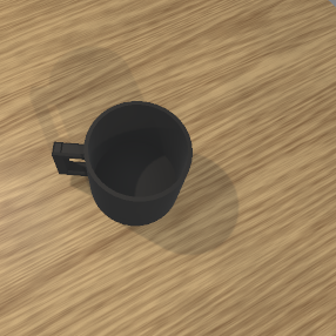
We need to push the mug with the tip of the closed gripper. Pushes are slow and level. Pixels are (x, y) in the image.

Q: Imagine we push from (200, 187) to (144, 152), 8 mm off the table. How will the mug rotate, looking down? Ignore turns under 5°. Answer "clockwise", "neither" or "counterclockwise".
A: counterclockwise
